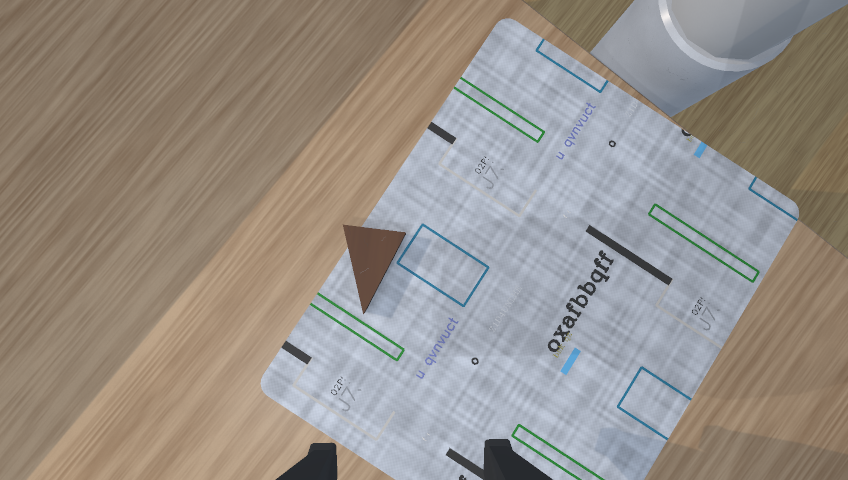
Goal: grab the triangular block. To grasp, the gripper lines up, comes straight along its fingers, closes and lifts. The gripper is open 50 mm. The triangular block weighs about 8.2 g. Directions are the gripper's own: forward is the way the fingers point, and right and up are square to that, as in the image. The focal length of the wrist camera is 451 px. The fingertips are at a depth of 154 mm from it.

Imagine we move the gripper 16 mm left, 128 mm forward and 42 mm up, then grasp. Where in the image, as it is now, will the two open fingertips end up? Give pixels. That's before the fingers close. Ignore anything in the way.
(340, 253) and (424, 252)

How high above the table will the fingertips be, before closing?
9 mm

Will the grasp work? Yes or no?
Yes

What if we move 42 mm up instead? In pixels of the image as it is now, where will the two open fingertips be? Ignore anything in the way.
(332, 345) and (487, 343)

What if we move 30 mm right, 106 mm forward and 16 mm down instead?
(418, 359) and (504, 357)
